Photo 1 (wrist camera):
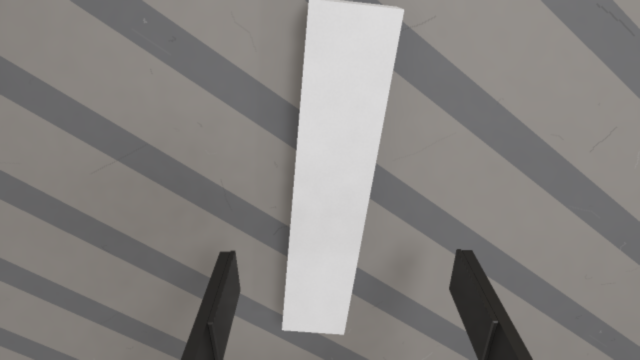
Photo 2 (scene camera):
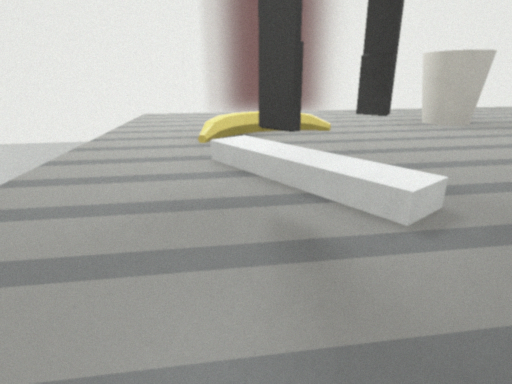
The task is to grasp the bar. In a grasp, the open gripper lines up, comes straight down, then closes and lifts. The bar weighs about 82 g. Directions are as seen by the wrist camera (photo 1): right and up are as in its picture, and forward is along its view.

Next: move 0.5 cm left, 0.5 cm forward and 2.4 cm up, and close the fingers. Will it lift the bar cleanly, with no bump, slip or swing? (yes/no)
no

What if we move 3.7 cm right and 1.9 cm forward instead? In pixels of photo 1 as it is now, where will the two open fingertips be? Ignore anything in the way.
(323, 261) and (515, 260)

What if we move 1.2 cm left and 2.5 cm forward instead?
(224, 258) and (410, 257)
